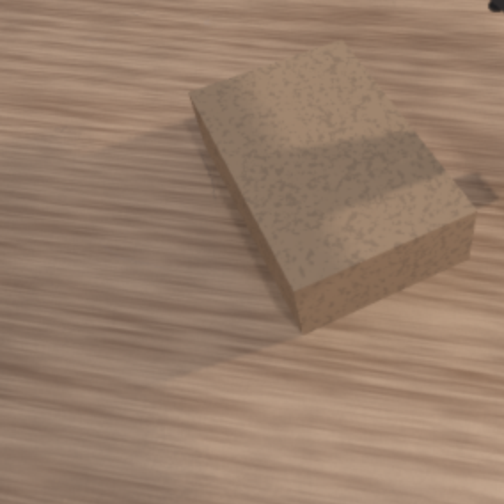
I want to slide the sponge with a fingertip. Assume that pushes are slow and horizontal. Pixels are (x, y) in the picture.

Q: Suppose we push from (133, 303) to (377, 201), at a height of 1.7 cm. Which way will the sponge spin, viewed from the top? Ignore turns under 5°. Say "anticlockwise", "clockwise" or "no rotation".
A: anticlockwise
